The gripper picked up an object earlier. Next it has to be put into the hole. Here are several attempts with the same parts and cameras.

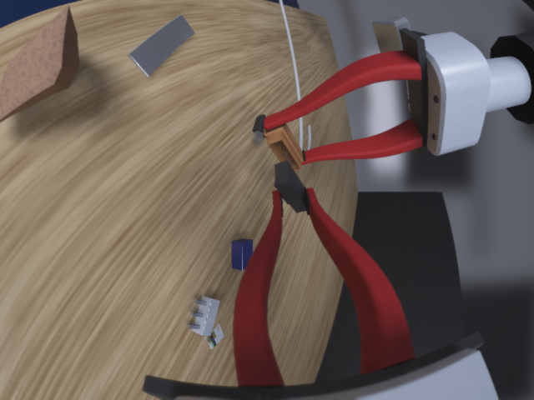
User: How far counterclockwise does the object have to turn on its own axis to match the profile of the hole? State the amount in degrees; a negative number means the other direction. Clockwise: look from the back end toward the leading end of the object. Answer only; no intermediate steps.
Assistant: 0

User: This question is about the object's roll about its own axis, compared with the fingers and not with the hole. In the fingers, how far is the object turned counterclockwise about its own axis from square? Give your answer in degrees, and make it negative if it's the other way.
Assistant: 24

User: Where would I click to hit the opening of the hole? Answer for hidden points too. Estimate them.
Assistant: (286, 157)

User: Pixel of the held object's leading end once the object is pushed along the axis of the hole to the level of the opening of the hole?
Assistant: (288, 155)

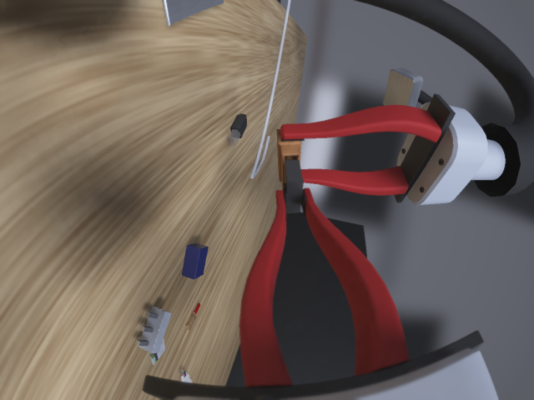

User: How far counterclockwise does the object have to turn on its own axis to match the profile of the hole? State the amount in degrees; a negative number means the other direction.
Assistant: 0

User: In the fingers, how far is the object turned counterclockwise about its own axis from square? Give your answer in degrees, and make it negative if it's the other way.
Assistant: 0

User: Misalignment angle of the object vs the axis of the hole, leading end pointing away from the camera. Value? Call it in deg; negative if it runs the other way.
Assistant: 0

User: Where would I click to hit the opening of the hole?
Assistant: (291, 173)

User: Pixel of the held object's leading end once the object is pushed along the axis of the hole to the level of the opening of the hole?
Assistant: (290, 172)

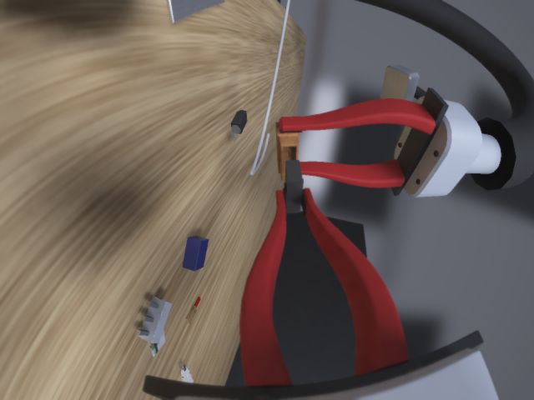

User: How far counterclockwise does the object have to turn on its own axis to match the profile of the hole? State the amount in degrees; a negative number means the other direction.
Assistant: 0

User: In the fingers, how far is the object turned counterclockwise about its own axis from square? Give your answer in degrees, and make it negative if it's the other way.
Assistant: 0

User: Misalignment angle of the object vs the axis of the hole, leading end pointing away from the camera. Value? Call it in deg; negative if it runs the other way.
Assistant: 0

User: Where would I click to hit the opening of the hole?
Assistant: (289, 163)

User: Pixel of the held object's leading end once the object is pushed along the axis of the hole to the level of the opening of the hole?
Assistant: (289, 163)

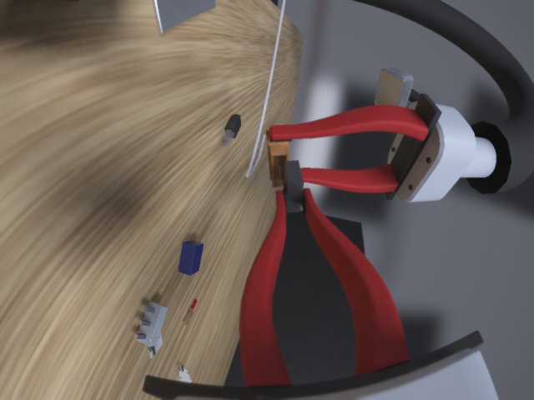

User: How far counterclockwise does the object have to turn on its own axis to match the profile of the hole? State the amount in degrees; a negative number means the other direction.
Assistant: 0

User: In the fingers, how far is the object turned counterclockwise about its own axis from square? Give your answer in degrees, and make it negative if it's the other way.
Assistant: 0

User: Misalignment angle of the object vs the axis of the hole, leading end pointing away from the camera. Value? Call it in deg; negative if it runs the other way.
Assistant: -2

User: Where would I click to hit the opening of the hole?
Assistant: (280, 172)

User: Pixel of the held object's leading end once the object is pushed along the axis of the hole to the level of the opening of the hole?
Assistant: (289, 166)

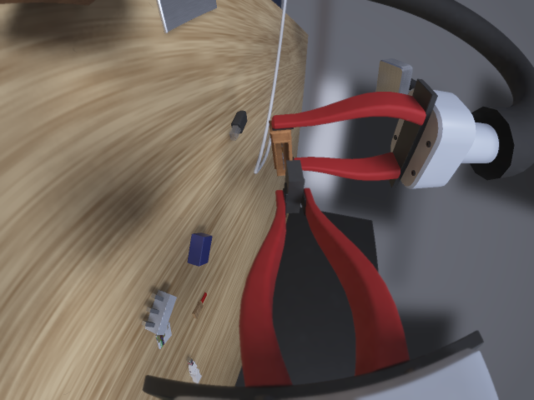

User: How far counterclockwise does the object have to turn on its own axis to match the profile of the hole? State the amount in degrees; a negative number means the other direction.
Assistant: 6

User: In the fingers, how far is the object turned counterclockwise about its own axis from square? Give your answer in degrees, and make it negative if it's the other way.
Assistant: -2

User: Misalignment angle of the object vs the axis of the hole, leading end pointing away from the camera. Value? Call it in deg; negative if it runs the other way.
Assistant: 0

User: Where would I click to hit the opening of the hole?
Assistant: (283, 159)

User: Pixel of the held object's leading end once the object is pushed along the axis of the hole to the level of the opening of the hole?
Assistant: (288, 156)

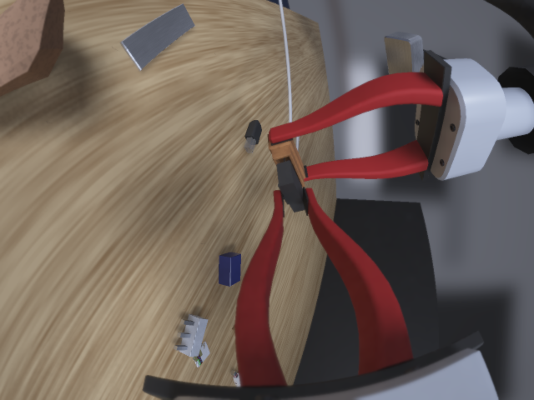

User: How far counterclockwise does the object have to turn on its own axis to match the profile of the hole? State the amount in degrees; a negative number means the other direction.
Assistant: 0

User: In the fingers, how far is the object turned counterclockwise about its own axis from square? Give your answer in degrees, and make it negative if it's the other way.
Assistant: 18

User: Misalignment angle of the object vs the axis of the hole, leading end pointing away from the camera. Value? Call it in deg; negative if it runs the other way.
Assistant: -3

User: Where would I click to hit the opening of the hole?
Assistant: (290, 174)

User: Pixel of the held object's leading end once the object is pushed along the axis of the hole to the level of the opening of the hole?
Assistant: (290, 174)

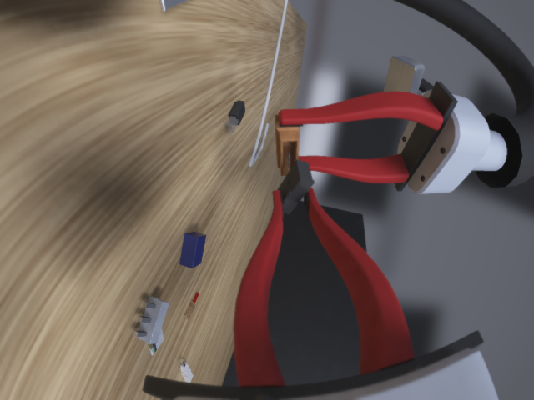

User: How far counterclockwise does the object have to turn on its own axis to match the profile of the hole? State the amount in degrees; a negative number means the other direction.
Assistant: 24

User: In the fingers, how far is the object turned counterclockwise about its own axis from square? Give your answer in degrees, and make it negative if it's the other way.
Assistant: -24

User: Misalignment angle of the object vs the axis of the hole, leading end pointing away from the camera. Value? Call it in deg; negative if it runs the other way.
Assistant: 5

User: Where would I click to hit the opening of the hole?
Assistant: (289, 159)

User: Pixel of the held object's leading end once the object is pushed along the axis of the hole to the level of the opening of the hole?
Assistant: (289, 167)
